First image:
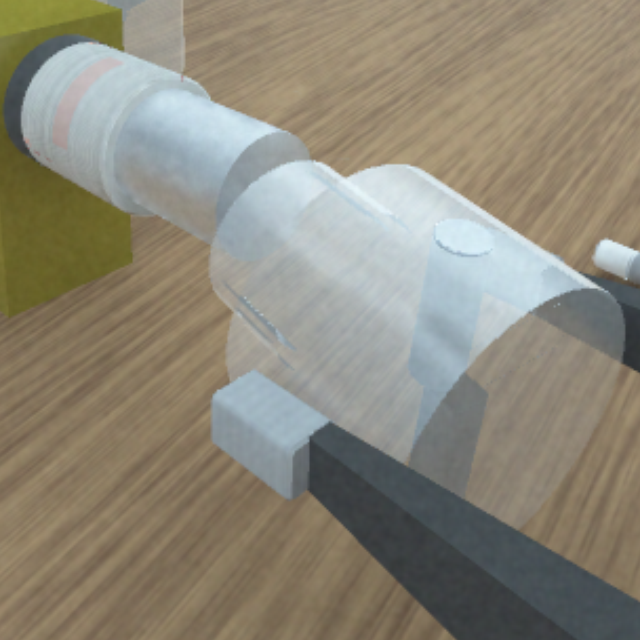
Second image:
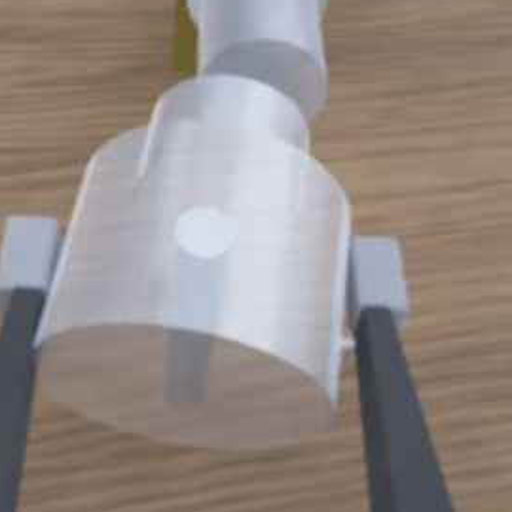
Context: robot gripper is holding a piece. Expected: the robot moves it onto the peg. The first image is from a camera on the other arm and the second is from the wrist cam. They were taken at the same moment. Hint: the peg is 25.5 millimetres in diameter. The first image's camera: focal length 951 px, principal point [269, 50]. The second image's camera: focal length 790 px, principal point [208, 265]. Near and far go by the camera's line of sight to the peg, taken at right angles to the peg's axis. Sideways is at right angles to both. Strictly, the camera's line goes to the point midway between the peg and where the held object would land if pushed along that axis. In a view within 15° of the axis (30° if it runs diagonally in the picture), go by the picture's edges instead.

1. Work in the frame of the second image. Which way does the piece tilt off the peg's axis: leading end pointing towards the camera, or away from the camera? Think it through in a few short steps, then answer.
If it were straight, the piece would be seen about 43° from end-on
It's seen about 50° from end-on
Its back end leans 50 - 43 = 7° away from the camera, so its leading end points towards the camera
=> Towards

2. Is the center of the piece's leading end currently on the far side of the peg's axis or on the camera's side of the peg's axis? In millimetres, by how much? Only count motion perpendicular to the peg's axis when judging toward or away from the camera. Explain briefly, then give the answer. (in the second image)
The second image: leading end at [230, 131], peg at [262, 93]
The first image: leading end at [279, 235], peg at [266, 196]
Let g be the gap along the axis, d the offset away from the second image's camera, and s the offset to the right in the second image
s ≈ -6.3 mm
In the second image it looks 6.8 mm out along the axis: 0.64 g + 0.77 d + 0.02 s = 6.8
In the first image it looks 5.1 mm across the axis (down is positive): 0.72 d - 0.69 s = 5.1
Solving: g = 9.6 mm, d = 1.0 mm
=> 1.0 mm to the far side

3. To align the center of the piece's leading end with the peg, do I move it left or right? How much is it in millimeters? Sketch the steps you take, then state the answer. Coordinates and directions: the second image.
Leading end at [230, 131], peg at [262, 93]
Gap along the axis ≈ 9.5 mm
Pushed straight on, it lands at [230, 98]
Its miss has a component of 32.0 px left
Scale that way ≈ 5.08 px/mm
Offset = 32.0 / 5.08 = 6.3 mm
=> 6.3 mm right

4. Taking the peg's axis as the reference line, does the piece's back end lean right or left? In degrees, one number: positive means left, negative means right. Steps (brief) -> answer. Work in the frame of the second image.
Leading end at [230, 131]
50 mm back along its center line: [185, 371]
If it were straight, that would be at [232, 357]
The difference has a component of 49.4 px left
At about 6.44 px/mm, that's 49.4 / 6.44 = 7.7 mm
Its back end leans asin(7.7 / 50) = 9° that way, so its leading end points right
=> 9
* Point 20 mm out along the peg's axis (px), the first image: [346, 235]
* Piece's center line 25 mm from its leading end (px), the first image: [372, 316]
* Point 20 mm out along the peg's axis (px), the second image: [265, 165]
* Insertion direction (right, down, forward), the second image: [0.01, -0.79, 0.61]
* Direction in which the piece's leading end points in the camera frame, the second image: [0.16, -0.85, 0.51]
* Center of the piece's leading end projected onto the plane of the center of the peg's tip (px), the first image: [242, 216]

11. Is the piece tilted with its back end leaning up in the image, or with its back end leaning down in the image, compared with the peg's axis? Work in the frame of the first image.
Down

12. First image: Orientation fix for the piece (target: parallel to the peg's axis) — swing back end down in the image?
No

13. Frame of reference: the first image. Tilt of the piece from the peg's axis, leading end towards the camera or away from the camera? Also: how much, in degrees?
2 degrees away
